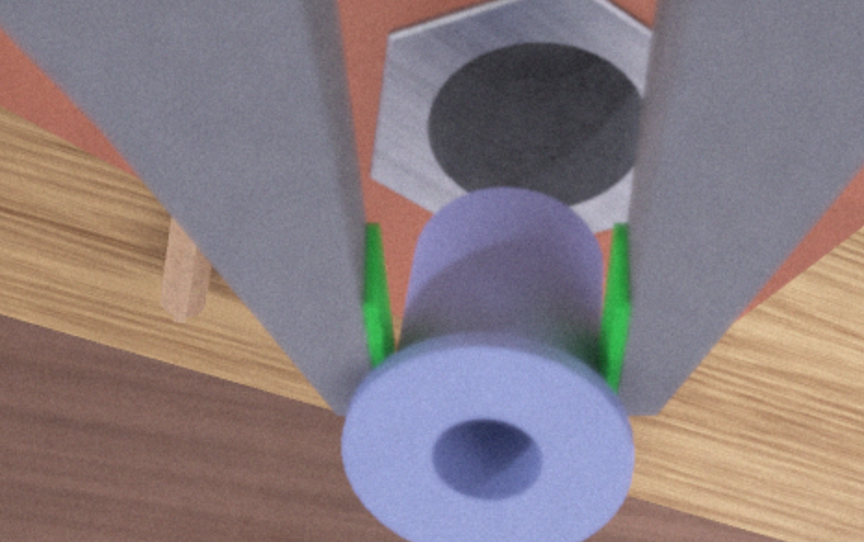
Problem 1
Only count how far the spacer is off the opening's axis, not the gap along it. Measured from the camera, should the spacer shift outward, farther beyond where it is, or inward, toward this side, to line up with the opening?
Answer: Inward
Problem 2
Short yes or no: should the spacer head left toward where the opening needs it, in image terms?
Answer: No
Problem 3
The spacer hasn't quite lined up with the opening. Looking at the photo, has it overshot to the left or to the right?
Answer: It has overshot to the left.
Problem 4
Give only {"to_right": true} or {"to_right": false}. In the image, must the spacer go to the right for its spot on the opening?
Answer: {"to_right": true}
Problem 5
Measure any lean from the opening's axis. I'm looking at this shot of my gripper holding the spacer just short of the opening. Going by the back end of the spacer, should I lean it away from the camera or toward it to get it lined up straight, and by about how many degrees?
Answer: Away from the camera, 9°
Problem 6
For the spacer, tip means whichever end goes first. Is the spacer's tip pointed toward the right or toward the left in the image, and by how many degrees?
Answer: Toward the right, 4°
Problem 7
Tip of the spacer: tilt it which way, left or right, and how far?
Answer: 4° to the left
